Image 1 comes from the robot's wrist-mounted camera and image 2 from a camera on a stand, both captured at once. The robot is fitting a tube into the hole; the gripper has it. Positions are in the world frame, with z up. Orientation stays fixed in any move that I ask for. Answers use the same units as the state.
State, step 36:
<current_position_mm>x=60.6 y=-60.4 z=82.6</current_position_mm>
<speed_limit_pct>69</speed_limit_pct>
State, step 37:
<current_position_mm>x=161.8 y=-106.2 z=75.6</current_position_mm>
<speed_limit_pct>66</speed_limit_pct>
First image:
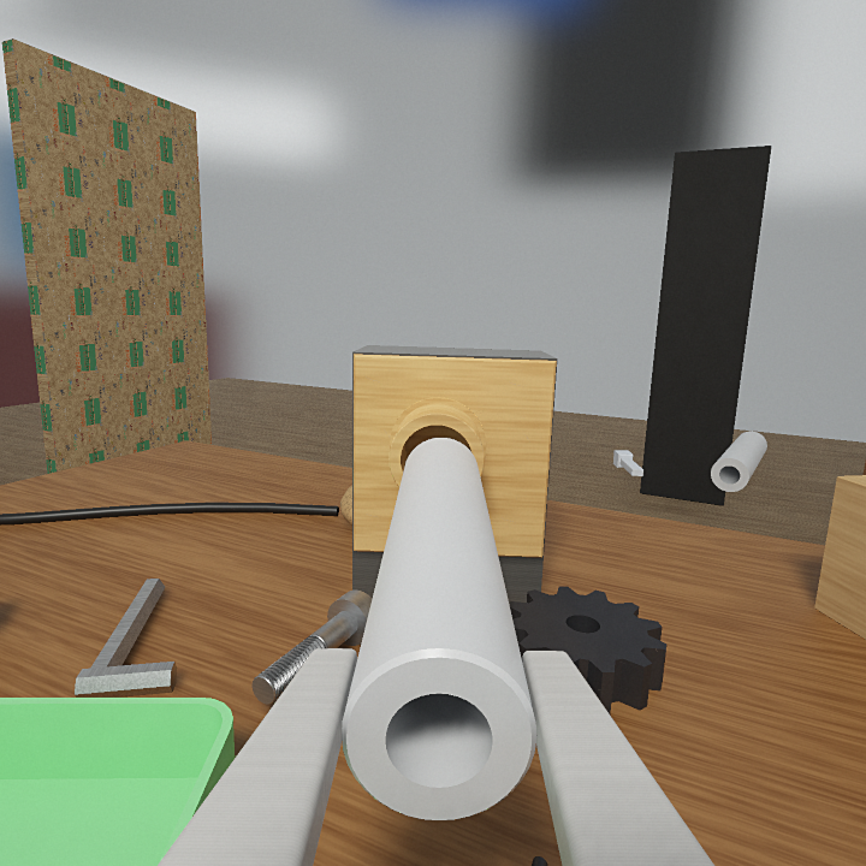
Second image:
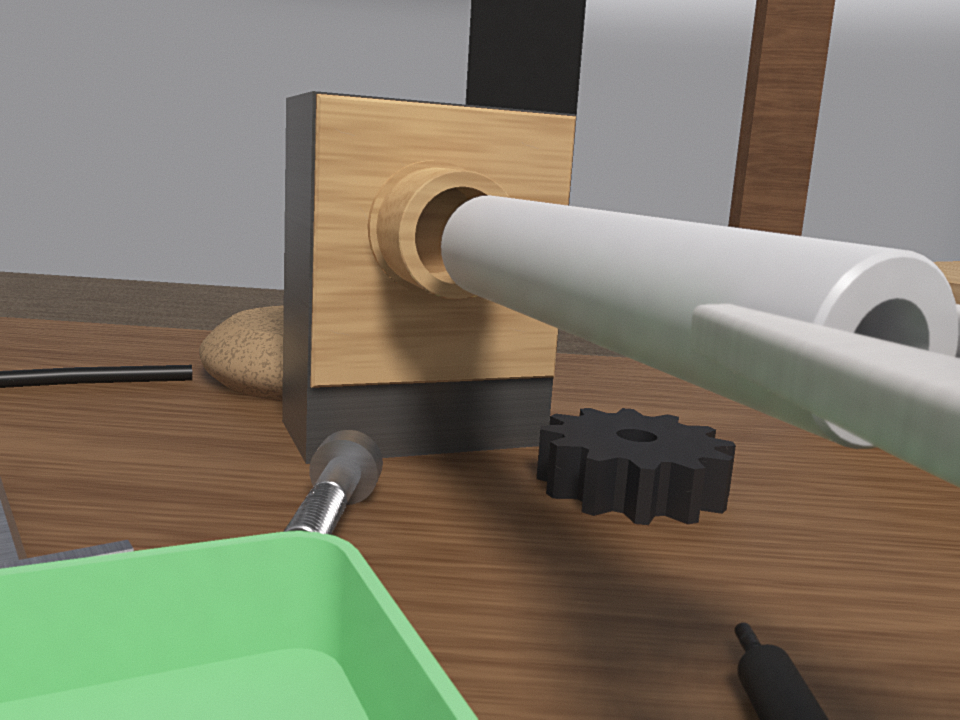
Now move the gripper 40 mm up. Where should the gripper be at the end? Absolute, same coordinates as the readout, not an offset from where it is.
x=161.8 y=-106.2 z=115.6
